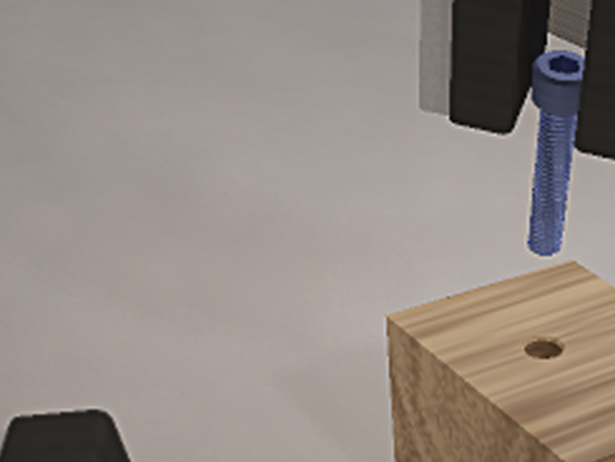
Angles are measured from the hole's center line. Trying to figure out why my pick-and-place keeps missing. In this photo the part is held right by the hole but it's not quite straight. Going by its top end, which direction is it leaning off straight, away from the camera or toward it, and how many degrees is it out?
Toward the camera, 13°

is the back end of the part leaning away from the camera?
no

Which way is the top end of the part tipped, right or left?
It's tipped right.
